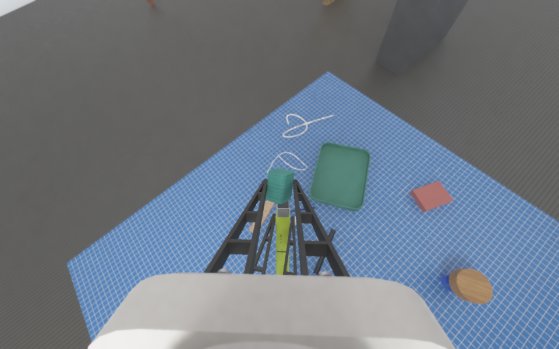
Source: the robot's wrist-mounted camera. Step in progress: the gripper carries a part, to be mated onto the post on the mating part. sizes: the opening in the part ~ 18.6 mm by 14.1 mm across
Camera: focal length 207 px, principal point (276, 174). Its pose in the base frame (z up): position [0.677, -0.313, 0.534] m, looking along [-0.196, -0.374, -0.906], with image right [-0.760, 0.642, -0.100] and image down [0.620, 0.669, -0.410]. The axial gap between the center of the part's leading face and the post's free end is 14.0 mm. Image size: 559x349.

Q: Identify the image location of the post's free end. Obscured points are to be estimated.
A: (283, 204)
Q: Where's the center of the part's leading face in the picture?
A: (278, 198)
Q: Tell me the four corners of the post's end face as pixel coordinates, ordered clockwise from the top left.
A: (277, 199), (289, 200), (289, 208), (276, 208)
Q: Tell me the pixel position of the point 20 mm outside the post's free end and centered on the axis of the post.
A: (283, 185)
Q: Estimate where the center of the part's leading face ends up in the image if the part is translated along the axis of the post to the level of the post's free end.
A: (278, 212)
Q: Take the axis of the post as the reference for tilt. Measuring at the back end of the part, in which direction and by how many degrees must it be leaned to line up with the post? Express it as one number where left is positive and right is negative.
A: +6°
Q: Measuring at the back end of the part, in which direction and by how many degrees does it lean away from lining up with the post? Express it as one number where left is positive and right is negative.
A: -6°
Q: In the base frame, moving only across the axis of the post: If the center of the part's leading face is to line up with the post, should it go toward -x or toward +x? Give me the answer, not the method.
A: -x
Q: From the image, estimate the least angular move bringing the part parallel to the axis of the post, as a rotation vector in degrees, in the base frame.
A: [-3, 9, 4]
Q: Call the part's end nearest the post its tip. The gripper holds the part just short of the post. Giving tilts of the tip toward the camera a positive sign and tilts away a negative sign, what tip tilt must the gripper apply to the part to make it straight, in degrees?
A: -8°
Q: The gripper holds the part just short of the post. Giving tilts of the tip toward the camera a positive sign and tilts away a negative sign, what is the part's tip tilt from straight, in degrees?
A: +8°
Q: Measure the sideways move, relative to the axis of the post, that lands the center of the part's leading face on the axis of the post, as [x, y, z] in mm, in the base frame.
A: [-9.3, -5.6, -10.0]
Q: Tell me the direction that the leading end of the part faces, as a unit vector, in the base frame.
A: [0.63, 0.48, -0.61]
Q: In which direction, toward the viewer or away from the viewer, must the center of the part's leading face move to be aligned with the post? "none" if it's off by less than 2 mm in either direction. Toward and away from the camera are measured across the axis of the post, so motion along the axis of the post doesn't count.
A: away
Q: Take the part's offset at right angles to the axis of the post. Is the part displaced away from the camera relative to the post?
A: No
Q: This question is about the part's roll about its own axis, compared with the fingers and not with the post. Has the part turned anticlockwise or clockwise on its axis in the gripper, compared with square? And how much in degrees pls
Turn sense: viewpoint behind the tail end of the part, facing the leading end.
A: 27 deg clockwise
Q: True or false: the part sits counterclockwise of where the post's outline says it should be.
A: False.
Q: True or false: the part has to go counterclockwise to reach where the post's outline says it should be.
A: True.
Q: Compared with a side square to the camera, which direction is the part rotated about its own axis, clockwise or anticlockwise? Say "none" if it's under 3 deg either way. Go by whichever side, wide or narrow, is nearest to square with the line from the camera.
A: clockwise
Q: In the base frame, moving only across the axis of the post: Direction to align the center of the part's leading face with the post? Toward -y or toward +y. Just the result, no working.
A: -y
